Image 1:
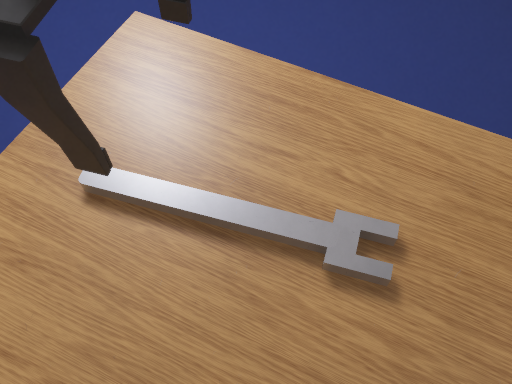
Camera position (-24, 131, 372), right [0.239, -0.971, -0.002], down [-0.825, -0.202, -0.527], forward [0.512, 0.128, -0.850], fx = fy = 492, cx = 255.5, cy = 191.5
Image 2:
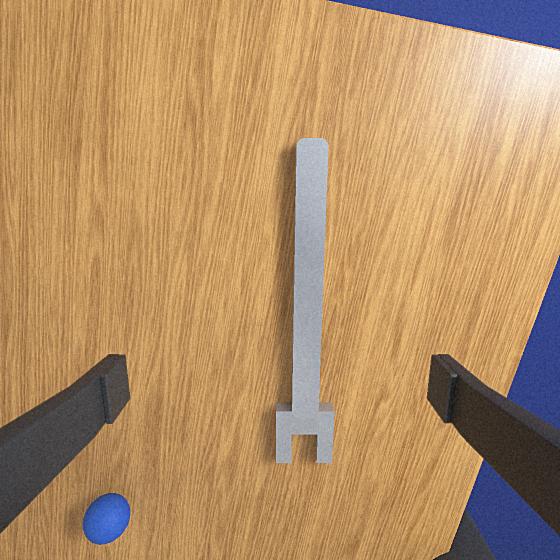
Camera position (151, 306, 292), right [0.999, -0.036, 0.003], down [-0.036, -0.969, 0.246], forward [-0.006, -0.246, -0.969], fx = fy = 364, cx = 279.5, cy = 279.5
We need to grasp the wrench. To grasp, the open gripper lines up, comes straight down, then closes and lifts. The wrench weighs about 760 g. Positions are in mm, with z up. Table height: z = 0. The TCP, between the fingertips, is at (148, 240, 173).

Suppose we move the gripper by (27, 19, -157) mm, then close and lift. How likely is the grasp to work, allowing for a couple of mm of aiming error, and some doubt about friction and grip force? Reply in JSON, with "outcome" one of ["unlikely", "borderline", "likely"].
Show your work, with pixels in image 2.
Open fingertips: (242, 250) and (383, 250)
Their height above the table: 17 mm
Way in: clear.
Between the pads: nothing. They close 3 mm short of it.
Answer: {"outcome": "unlikely"}
